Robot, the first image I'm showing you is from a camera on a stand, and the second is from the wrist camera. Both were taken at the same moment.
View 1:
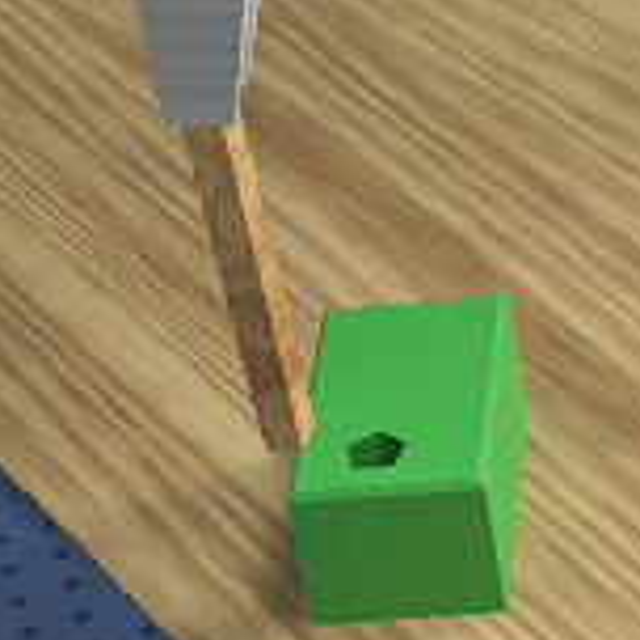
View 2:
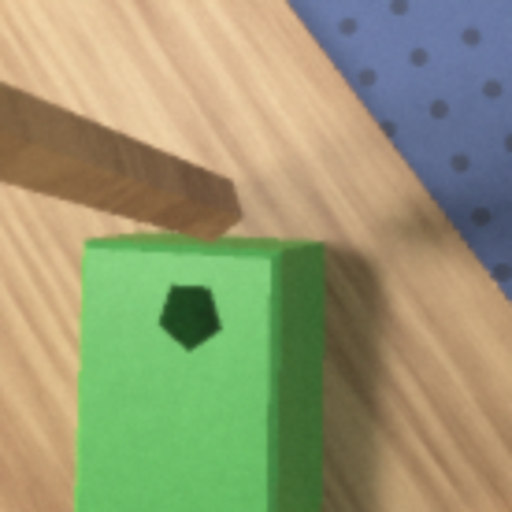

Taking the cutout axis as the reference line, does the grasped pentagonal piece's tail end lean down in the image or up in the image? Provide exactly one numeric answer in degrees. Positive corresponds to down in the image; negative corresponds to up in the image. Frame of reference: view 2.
-8.5
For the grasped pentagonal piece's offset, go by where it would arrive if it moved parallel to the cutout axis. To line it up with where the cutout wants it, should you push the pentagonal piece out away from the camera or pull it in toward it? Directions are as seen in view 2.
Push out
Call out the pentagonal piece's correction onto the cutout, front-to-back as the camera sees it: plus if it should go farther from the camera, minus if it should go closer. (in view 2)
+13.3 mm
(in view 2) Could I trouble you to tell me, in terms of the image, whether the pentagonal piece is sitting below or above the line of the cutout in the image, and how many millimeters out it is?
Above, 14.0 mm
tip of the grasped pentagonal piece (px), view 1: (287, 433)
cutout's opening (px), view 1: (375, 451)
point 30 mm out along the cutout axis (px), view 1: (345, 299)
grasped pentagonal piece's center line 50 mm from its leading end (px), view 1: (227, 194)
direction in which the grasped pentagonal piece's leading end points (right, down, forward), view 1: [0.09, 0.75, 0.65]
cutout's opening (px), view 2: (190, 315)
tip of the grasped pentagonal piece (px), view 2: (213, 208)
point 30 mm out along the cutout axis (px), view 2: (108, 340)
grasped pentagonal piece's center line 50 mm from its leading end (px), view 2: (48, 149)
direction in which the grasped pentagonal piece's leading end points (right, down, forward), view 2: [0.37, 0.26, 0.89]
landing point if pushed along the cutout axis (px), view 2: (252, 204)
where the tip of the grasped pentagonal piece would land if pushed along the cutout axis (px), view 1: (305, 521)
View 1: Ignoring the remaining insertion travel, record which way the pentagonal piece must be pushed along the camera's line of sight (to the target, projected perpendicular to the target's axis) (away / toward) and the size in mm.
Away, 14.2 mm
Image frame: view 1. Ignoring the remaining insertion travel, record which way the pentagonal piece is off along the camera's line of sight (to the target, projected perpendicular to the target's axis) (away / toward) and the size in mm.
Toward, 14.2 mm
